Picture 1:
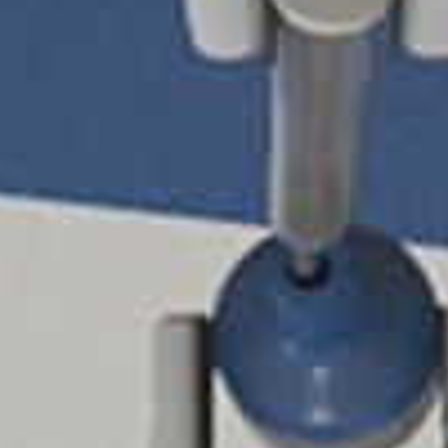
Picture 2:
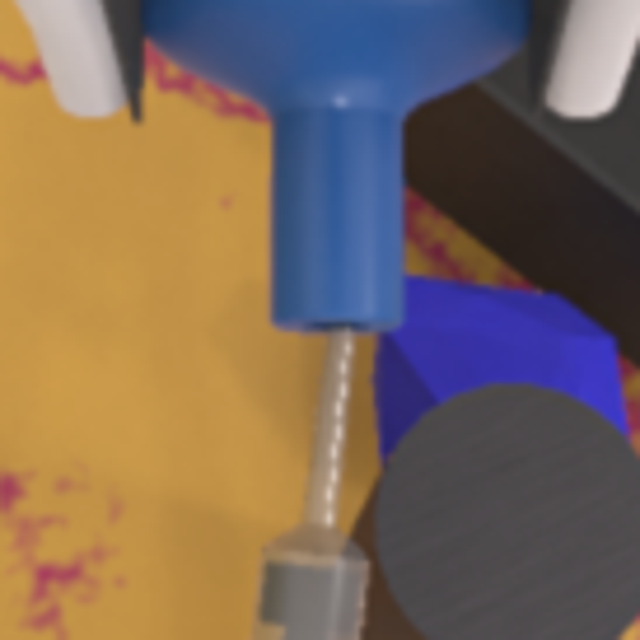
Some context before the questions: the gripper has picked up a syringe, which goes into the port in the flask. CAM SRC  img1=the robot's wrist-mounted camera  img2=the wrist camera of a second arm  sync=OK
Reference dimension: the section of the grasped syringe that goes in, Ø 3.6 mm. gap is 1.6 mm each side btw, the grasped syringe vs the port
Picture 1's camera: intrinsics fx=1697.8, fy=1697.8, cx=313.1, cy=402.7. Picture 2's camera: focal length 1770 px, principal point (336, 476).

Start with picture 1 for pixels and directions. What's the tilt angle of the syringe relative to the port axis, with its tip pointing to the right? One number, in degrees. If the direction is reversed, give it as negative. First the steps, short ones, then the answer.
Tip at (305, 267)
50 mm back along its center line: (316, 134)
If it were straight, that would be at (268, 136)
The difference has a component of 46.0 px to the right
At about 8.02 px/mm, that's 46.0 / 8.02 = 5.7 mm
Its back end leans asin(5.7 / 50) = 7° that way, so its tip points to the left
So: -7
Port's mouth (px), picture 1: (309, 269)
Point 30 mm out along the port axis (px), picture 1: (289, 197)
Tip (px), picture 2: (341, 330)
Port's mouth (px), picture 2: (336, 326)
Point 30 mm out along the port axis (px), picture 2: (336, 624)
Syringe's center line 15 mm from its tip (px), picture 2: (324, 477)
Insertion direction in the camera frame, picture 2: [0.00, -1.00, 0.04]
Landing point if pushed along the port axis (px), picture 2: (341, 326)
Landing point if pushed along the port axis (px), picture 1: (305, 268)

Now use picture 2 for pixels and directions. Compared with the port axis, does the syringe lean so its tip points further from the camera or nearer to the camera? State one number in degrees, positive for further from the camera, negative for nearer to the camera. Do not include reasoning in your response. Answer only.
0
